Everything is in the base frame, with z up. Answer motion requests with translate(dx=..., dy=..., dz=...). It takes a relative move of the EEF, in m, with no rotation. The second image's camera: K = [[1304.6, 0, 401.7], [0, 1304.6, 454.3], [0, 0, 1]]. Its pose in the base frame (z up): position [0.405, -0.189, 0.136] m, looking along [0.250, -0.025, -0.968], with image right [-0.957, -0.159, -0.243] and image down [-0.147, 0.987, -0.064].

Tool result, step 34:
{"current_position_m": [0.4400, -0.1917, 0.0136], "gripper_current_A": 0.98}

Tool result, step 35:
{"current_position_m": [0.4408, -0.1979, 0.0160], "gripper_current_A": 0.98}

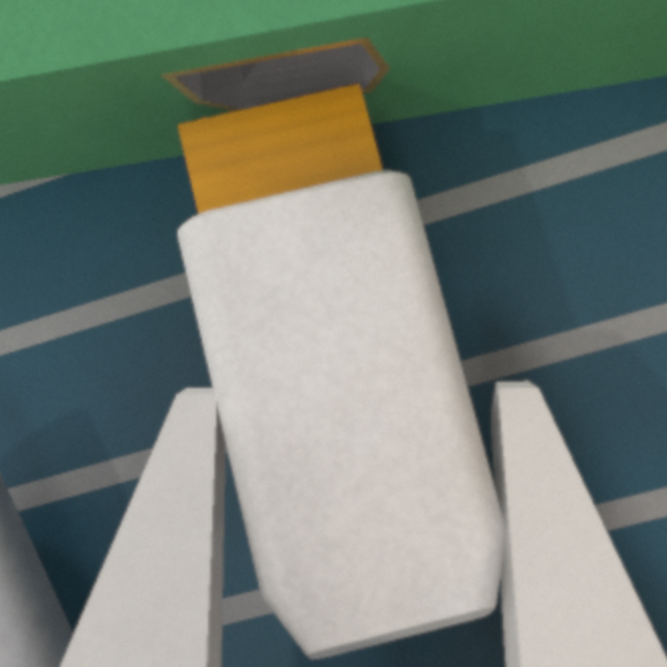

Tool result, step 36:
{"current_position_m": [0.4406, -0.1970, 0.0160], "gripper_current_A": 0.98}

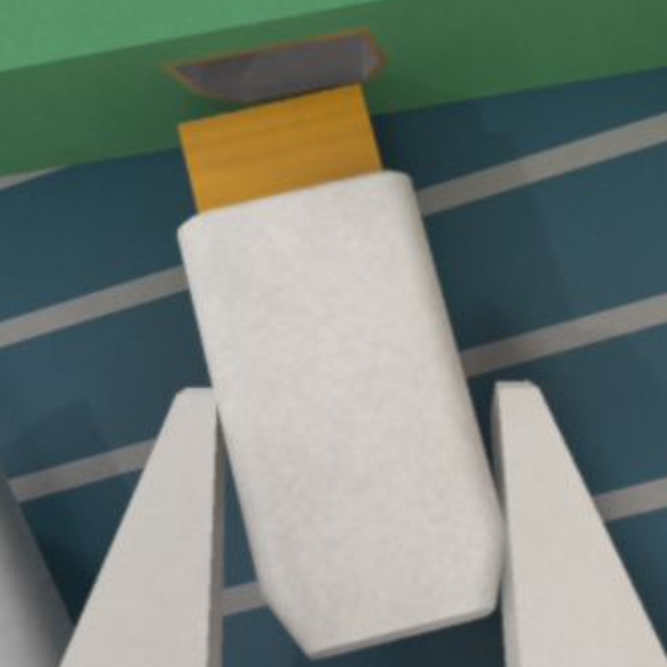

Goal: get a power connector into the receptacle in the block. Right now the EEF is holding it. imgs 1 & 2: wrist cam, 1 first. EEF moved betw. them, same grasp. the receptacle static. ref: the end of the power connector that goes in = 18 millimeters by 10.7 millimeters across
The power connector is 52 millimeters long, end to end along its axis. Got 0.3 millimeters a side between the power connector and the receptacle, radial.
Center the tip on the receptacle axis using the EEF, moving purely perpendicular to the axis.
translate(dx=-0.0026, dy=-0.0006, dz=0.0031)
